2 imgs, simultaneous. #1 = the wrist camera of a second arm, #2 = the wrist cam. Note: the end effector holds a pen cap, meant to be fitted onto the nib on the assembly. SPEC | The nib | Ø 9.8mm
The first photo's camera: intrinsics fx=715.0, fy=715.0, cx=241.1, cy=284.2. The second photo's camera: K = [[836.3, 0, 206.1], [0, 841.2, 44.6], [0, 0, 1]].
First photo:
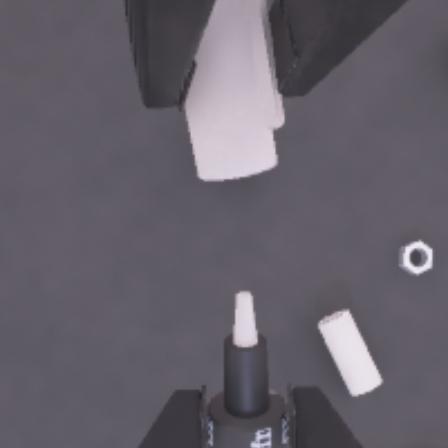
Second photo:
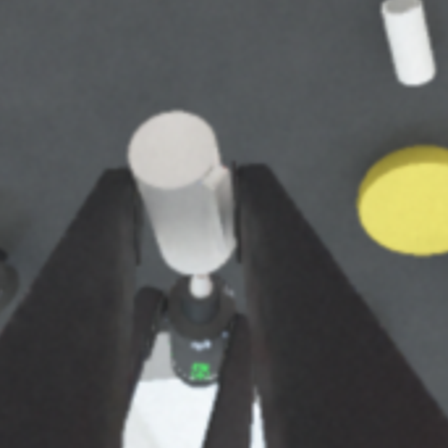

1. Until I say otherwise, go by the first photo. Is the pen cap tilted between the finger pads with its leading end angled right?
yes

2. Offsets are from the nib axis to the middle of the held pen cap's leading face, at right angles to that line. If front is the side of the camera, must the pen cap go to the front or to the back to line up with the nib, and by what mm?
To the back, 2 mm.

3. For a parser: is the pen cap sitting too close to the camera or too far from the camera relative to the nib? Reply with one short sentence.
It is too close to the camera.

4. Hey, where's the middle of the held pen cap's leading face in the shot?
(238, 170)

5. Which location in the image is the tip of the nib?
(244, 294)

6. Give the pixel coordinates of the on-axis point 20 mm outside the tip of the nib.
(241, 198)

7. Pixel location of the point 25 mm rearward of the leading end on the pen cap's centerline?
(212, 27)

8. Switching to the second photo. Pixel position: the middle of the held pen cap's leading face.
(197, 240)

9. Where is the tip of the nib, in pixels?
(201, 272)

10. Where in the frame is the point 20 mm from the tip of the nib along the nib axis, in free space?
(201, 242)

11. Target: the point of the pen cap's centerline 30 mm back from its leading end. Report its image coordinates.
(175, 161)

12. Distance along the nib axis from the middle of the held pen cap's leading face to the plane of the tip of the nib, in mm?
26 mm

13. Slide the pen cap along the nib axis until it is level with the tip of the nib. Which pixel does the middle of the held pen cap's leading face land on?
(197, 279)

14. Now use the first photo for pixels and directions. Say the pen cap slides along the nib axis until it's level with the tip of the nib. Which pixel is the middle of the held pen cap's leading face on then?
(241, 298)

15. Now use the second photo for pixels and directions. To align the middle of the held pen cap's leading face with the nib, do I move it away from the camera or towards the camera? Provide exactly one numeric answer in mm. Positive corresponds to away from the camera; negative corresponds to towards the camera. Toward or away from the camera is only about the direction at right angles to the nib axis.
+1
